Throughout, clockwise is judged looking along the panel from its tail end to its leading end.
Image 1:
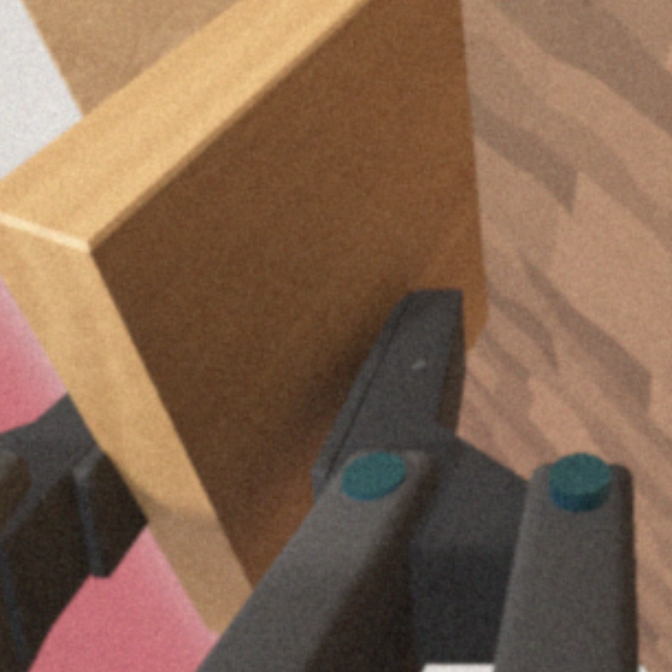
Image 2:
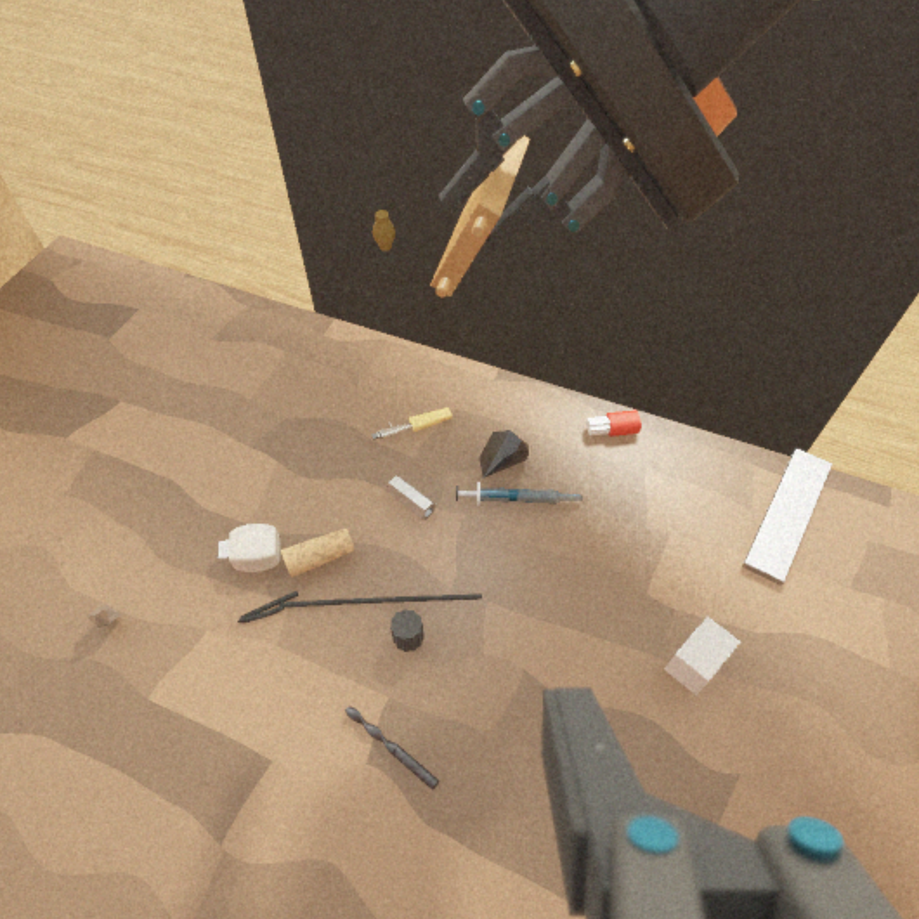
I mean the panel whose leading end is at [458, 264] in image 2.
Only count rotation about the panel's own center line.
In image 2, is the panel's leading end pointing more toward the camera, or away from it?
Toward

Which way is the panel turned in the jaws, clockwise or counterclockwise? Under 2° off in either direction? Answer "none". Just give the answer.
Clockwise
